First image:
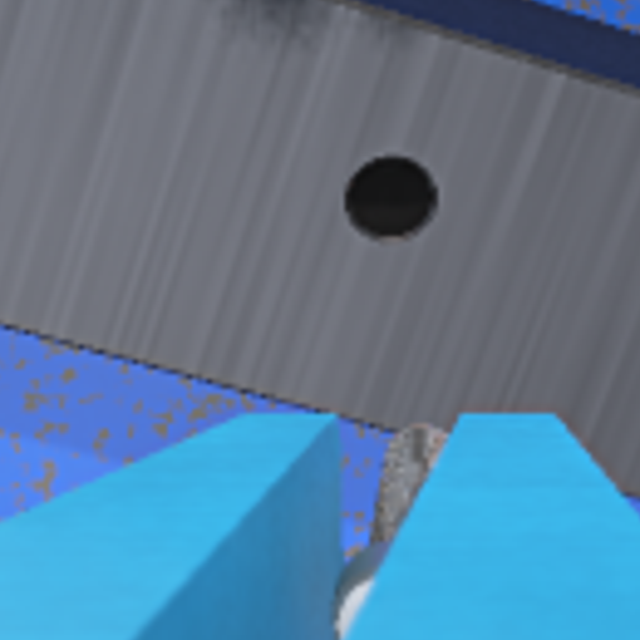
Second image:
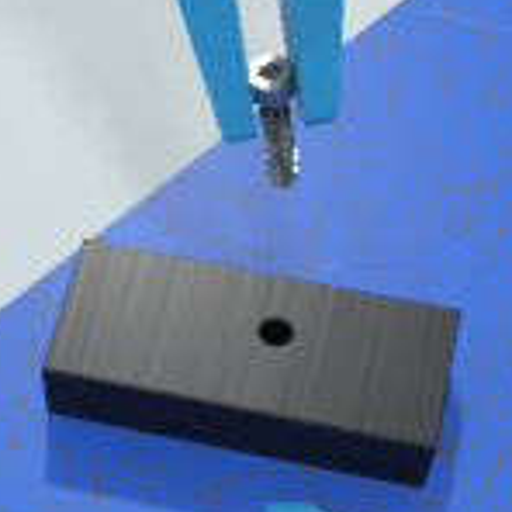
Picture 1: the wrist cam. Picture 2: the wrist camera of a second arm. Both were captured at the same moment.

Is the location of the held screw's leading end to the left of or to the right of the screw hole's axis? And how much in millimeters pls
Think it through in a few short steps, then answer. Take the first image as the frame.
Tip at (422, 458), screw hole at (391, 199)
Gap along the axis ≈ 36.5 mm
Pushed straight in, it lands at (365, 201)
Its miss has a component of 25.4 px to the left
Scale that way ≈ 16.01 px/mm
Offset = 25.4 / 16.01 = 1.6 mm
=> left, 1.6 mm

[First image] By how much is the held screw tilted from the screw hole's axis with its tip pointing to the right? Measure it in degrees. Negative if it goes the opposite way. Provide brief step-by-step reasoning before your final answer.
Tip at (422, 458)
10 mm back along its center line: (409, 541)
If it were straight, that would be at (442, 547)
The difference has a component of 30.2 px to the left
At about 20.42 px/mm, that's 30.2 / 20.42 = 1.5 mm
Its tail end leans asin(1.5 / 10) = 9° that way, so its tip points to the right
=> 9

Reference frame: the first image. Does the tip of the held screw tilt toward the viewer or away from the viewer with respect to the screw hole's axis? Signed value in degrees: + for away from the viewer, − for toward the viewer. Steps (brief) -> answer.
If it were straight, the held screw would be seen about 27° from end-on
It's seen about 24° from end-on
Its tail end leans 27 - 24 = 3° toward the viewer, so its tip points away from the viewer
=> 3
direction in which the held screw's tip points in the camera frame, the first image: [0.02, -0.43, 0.90]
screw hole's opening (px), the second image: (276, 331)
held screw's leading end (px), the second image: (283, 178)
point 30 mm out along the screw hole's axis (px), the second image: (291, 208)
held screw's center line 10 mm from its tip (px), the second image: (276, 125)
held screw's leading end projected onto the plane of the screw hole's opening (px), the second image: (266, 332)
